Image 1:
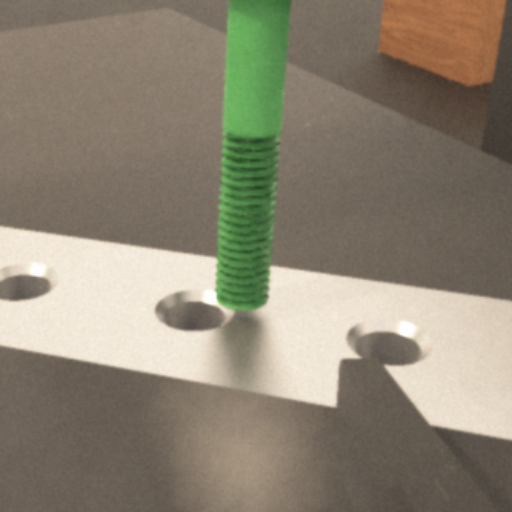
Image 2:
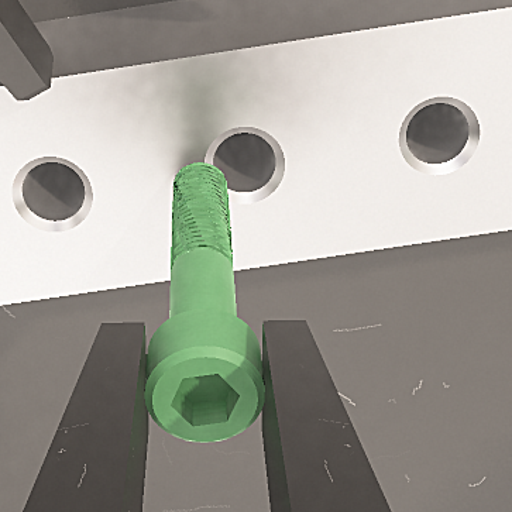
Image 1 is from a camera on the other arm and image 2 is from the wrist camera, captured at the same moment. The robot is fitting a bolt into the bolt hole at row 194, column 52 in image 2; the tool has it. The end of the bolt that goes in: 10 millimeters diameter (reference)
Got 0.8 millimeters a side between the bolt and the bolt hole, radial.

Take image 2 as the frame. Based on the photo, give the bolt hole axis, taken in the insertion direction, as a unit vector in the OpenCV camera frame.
[-0.03, -0.41, 0.91]
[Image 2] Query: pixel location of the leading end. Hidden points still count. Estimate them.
x=200, y=186
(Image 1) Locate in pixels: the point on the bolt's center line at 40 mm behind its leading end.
x=255, y=76
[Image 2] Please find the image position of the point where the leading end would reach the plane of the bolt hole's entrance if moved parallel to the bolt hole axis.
x=200, y=181
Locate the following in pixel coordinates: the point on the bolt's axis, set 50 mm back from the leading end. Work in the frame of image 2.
x=203, y=343
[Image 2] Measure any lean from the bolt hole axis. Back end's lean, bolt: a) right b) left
a
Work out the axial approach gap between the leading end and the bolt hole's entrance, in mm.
2.7 mm
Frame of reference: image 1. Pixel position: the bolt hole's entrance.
x=388, y=341
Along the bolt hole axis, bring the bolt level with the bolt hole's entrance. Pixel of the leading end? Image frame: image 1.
x=241, y=312
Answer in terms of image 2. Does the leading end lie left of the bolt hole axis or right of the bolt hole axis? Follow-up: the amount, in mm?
Right, 25.8 mm
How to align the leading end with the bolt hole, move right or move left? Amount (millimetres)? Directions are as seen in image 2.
Left, 25.8 mm
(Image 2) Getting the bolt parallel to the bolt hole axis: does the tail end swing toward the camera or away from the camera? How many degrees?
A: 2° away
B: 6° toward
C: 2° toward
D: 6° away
B
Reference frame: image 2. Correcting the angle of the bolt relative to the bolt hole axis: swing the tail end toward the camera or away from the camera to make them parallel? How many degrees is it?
Toward, 6°
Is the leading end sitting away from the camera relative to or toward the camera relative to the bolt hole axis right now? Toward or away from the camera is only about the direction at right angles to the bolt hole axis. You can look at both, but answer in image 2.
Toward
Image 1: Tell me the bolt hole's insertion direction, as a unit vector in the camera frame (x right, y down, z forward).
[0.01, 0.85, 0.53]
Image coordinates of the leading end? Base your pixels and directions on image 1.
x=241, y=299
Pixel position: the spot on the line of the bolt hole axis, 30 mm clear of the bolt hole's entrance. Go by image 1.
x=409, y=181
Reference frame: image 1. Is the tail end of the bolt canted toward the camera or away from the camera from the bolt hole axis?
Away
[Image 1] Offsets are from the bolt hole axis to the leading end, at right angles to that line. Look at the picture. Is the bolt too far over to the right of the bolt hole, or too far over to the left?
left
